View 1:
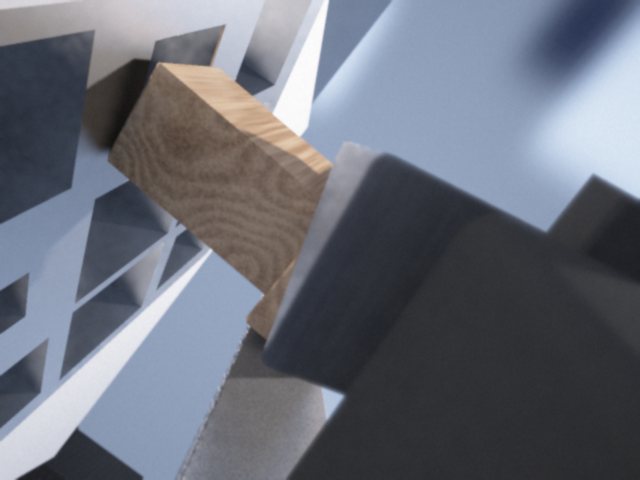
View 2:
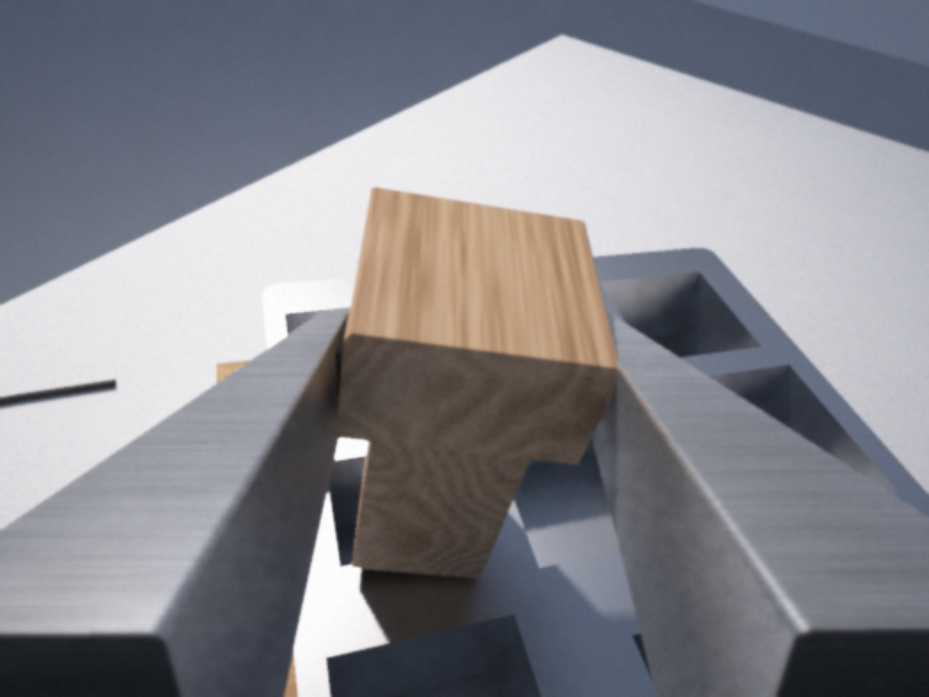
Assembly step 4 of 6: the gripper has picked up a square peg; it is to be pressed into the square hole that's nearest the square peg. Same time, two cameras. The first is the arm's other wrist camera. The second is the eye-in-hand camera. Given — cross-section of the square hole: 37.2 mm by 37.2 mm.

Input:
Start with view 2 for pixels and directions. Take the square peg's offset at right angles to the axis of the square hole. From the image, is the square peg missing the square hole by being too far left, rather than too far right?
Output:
No

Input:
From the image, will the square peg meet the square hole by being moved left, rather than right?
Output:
Yes

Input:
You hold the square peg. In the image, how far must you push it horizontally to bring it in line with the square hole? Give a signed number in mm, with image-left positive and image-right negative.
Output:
+8.3 mm

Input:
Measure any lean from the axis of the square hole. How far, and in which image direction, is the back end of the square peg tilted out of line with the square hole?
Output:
5° to the right

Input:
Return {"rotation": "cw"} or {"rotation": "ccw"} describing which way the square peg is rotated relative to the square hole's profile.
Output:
{"rotation": "cw"}

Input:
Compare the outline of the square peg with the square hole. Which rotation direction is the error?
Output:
Clockwise

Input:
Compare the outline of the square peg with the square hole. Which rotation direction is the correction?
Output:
Counterclockwise

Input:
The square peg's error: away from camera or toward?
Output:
Toward the camera.

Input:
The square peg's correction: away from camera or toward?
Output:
Away from the camera.
